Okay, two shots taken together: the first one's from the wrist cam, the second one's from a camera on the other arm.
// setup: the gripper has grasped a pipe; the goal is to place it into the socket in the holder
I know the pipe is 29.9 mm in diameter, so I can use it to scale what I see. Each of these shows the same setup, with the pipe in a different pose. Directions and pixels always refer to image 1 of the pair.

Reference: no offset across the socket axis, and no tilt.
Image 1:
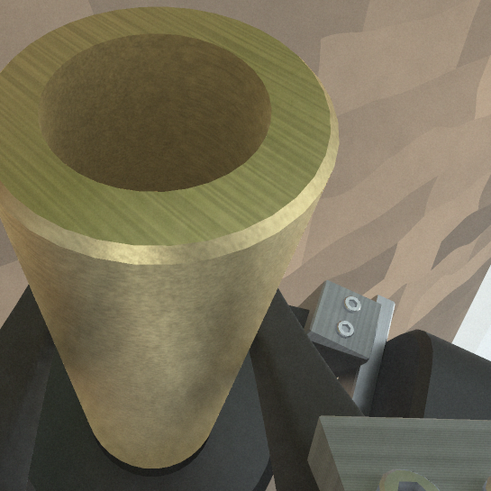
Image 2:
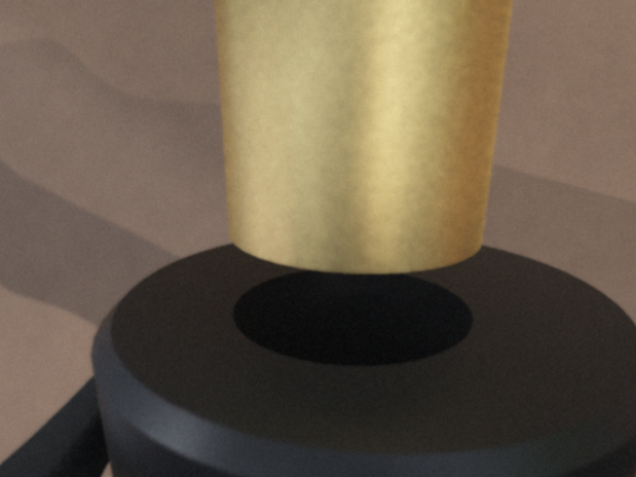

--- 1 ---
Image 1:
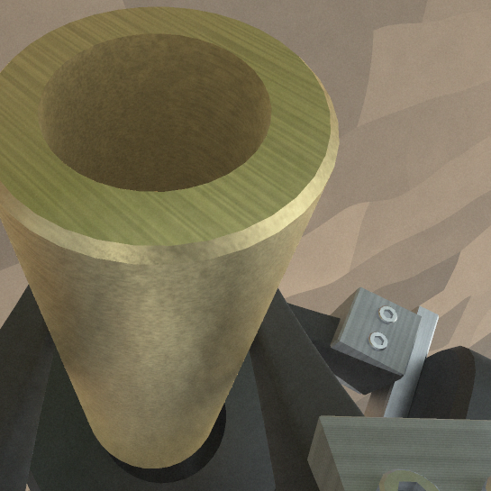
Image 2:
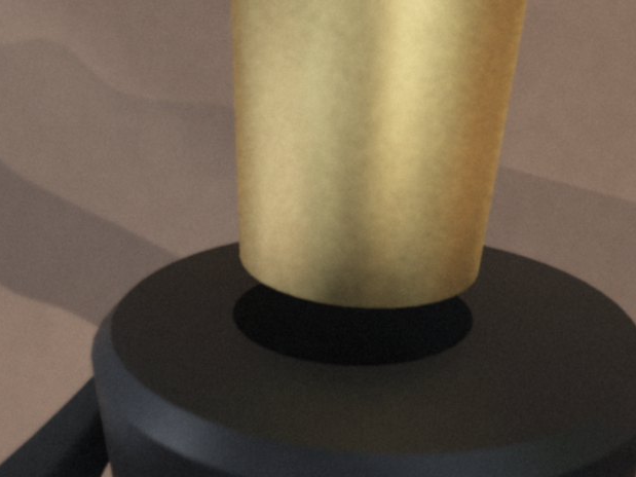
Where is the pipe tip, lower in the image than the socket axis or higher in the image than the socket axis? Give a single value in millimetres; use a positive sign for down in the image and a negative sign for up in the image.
-1.7
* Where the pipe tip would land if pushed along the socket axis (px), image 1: (152, 402)
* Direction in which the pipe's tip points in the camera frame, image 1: [0.03, 0.58, 0.81]

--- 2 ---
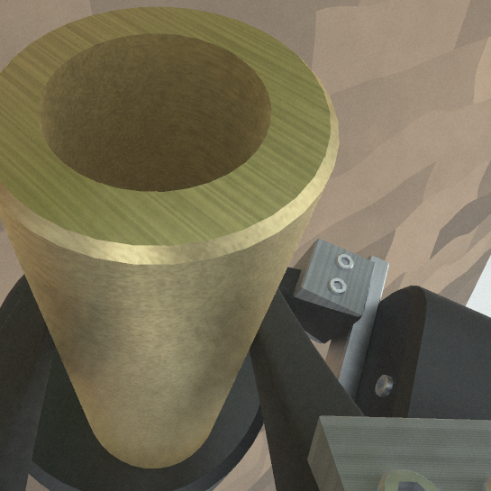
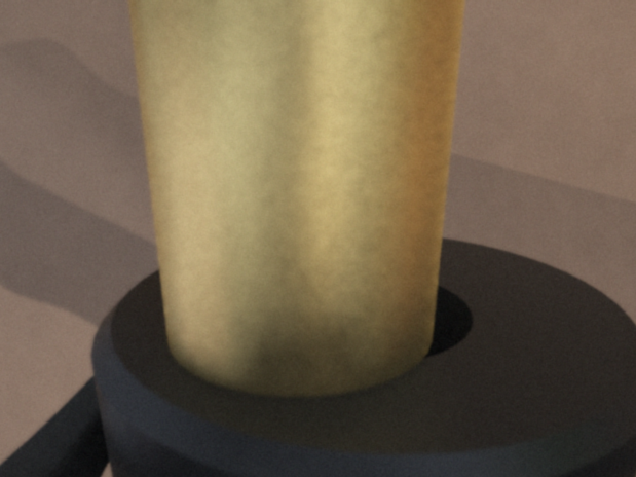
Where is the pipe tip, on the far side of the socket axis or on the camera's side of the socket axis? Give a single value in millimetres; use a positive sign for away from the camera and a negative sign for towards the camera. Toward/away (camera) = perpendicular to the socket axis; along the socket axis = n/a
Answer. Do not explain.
-8.0
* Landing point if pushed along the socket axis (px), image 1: (150, 395)
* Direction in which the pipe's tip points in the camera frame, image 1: [0.03, 0.58, 0.81]
